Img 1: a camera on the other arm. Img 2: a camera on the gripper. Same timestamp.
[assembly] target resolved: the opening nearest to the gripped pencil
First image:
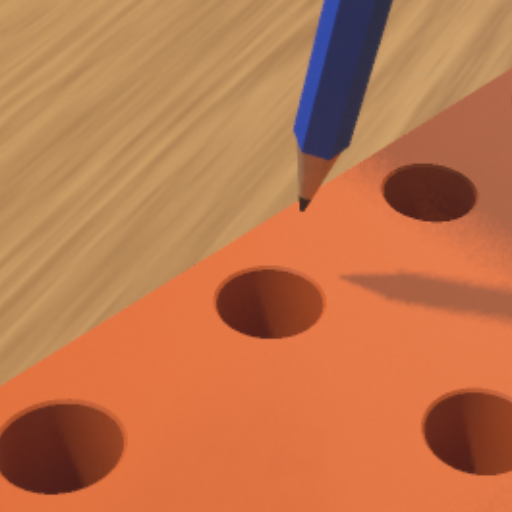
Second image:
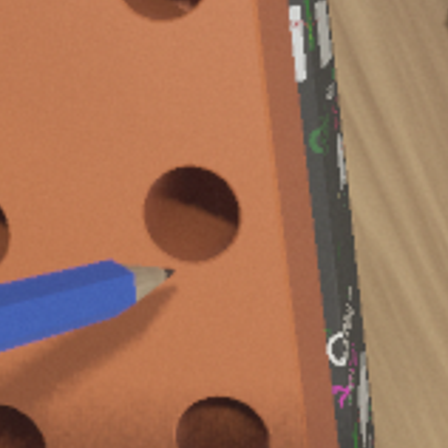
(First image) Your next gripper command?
Swing the gripped pencil's back end 7° left and 17° away from the camera, pivoting on its leading end. Shift the gripped pencil 4.0 mm left and 3.6 mm toward the camera. Then push it straight in.
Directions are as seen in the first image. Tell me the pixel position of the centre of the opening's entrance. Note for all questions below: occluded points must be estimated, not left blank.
(270, 301)
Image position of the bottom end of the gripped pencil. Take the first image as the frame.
(302, 209)
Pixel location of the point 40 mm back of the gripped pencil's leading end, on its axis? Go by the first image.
(353, 19)
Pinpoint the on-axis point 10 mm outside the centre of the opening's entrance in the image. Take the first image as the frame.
(272, 249)
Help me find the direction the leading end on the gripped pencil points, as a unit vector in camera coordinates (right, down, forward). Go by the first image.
[-0.29, 0.54, 0.79]
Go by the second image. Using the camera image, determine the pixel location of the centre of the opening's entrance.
(190, 214)
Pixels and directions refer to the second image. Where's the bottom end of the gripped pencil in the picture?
(172, 271)
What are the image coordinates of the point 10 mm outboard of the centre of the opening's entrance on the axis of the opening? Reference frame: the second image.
(178, 228)
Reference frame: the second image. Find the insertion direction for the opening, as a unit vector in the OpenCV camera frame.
[0.09, -0.04, 0.99]
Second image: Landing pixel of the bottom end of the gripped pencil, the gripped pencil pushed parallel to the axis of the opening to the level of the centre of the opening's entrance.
(190, 247)
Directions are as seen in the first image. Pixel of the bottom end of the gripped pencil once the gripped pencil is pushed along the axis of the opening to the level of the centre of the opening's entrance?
(298, 286)
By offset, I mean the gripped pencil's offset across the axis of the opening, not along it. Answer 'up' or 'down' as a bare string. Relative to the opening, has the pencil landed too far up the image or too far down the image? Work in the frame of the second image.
down
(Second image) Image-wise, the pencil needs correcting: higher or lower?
Higher
